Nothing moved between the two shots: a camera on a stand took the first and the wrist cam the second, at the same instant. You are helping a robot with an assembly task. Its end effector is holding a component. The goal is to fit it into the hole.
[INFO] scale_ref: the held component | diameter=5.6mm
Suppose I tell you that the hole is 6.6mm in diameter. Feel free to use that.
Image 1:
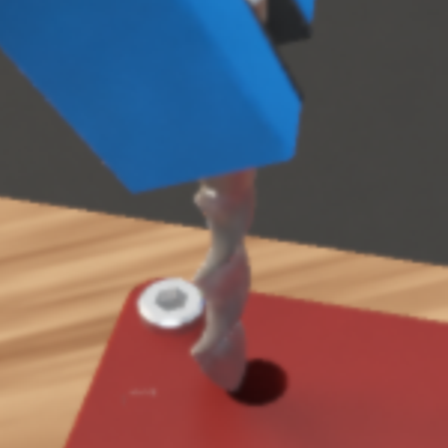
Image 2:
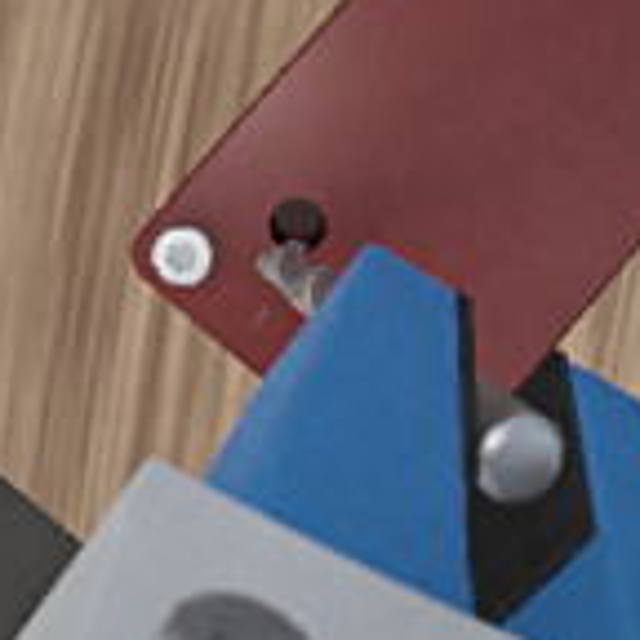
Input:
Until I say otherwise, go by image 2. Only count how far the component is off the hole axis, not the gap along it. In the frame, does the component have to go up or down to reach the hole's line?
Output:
It has to go up in the frame.
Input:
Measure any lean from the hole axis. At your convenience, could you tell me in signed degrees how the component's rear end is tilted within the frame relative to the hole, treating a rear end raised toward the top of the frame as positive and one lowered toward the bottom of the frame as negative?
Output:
-2.9°
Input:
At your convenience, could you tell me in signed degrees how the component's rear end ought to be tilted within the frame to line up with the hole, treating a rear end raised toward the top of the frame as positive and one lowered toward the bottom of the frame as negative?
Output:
+2.9°
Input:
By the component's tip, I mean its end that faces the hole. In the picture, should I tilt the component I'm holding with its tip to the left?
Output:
No
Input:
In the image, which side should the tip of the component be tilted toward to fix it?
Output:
Right
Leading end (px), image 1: (218, 371)
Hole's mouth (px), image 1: (256, 382)
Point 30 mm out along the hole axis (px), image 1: (247, 165)
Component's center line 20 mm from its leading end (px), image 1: (222, 266)
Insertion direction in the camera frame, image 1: [-0.04, 0.78, 0.63]
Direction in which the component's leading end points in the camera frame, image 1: [-0.12, 0.61, 0.78]
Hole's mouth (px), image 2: (297, 226)
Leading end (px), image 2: (280, 256)
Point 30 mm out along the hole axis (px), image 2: (296, 266)
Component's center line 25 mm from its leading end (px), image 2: (338, 307)
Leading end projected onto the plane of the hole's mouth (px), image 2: (280, 254)
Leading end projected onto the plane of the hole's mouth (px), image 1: (218, 380)
